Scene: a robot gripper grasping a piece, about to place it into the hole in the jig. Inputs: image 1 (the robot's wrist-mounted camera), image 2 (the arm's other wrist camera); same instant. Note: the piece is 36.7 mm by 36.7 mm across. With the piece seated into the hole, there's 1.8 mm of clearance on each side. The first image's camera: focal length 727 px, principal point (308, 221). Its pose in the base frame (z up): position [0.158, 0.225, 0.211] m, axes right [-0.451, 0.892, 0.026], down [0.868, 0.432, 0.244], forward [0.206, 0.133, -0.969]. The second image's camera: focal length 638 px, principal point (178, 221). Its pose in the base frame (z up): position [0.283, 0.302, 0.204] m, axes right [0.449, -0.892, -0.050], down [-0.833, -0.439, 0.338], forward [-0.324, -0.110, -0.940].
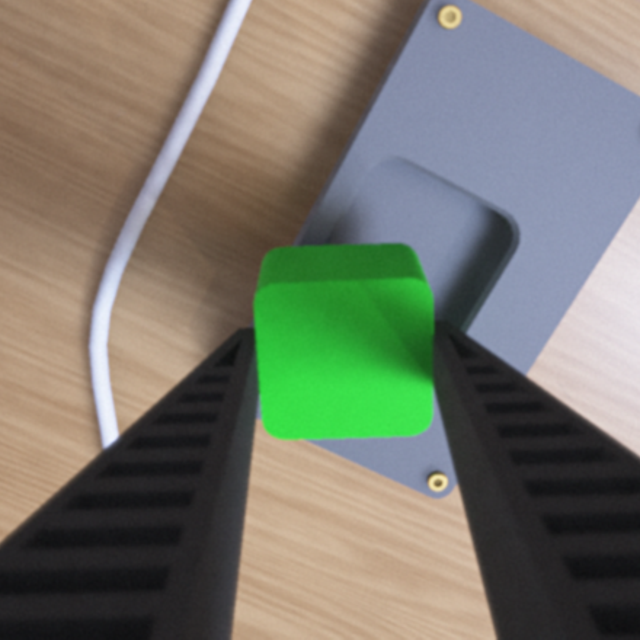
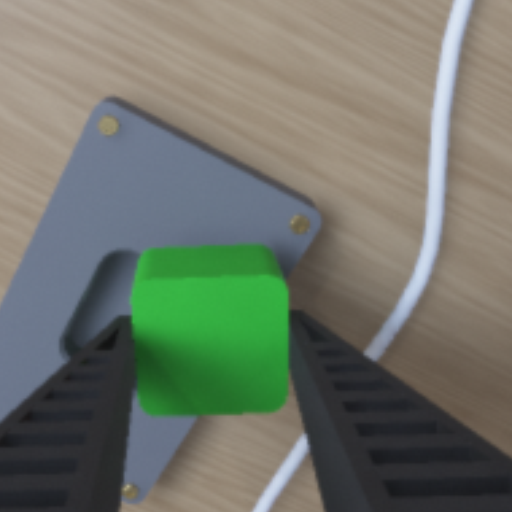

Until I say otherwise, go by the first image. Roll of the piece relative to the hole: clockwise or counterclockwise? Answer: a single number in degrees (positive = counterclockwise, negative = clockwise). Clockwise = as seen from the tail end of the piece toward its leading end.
+30
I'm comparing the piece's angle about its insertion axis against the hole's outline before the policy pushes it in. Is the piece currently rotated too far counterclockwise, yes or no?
Yes.
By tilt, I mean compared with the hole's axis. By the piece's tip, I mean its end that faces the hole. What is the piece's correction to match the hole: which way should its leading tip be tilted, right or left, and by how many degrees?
Left, 3 degrees
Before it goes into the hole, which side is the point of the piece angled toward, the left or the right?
It's angled toward the right.
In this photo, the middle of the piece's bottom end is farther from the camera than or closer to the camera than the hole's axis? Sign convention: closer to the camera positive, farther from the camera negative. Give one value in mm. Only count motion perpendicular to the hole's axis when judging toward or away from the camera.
-5.0
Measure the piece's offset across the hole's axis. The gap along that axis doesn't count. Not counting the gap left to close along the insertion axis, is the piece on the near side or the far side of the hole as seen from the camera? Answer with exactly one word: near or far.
far
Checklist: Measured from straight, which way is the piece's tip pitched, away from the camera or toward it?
The tip is pitched 2° toward the camera.
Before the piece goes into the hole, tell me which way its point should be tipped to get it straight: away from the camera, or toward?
Away
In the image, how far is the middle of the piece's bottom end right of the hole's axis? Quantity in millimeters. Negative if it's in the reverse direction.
-20.7
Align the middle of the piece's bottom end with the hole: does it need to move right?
Yes
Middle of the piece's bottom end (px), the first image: (341, 317)
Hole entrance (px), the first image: (412, 261)
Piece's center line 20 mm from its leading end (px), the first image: (344, 356)
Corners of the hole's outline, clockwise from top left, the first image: (381, 151), (525, 226), (442, 362), (302, 294)
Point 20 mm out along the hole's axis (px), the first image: (428, 288)
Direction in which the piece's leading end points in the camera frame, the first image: [0.01, -0.29, 0.96]
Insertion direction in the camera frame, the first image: [-0.03, -0.24, 0.97]
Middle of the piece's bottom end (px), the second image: (208, 309)
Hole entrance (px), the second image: (146, 332)
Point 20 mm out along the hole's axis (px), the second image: (138, 370)
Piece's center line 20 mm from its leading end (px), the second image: (210, 343)
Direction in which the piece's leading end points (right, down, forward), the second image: [0.01, -0.29, 0.96]
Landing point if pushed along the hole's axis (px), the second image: (208, 297)
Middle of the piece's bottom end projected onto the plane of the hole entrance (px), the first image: (339, 306)
